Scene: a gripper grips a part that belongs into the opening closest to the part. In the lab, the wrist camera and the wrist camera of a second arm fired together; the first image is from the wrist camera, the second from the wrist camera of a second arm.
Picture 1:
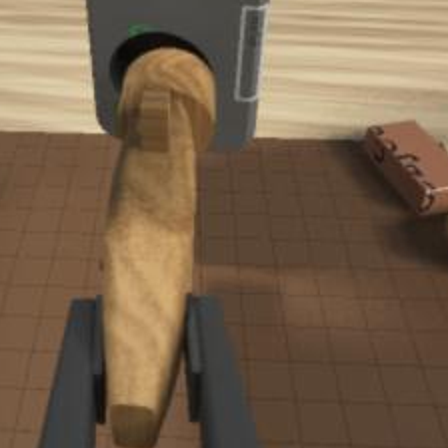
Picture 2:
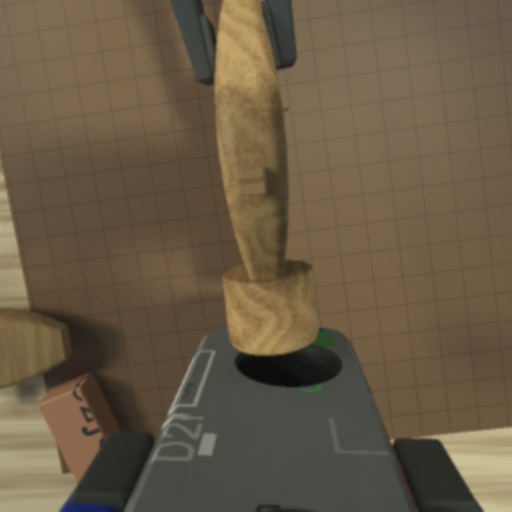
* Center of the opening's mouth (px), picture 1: [160, 76]
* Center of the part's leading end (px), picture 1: [169, 84]
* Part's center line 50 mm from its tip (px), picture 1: [152, 248]
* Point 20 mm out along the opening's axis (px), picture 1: [145, 127]
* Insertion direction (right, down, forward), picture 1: [0.19, -0.64, 0.75]
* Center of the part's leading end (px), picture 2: [274, 336]
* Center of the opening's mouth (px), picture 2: [288, 360]
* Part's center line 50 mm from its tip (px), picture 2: [253, 130]
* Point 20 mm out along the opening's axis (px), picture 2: [288, 280]
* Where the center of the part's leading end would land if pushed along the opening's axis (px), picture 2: [273, 366]
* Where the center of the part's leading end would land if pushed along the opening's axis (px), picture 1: [174, 66]
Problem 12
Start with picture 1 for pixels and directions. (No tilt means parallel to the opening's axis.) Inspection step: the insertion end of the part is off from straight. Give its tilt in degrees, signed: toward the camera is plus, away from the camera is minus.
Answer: -2°
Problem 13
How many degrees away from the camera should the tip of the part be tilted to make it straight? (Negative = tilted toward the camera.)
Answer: -2°
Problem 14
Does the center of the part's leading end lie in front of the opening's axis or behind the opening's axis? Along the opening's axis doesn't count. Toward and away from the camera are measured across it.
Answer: In front
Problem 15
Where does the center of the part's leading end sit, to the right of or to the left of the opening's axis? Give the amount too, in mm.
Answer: Right, 3 mm
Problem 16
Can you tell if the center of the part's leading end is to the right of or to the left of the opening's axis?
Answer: Right
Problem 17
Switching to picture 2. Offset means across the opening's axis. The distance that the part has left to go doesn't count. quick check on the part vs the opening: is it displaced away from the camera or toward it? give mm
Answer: toward the camera, 3 mm
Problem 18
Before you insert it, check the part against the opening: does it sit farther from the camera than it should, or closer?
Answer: Closer
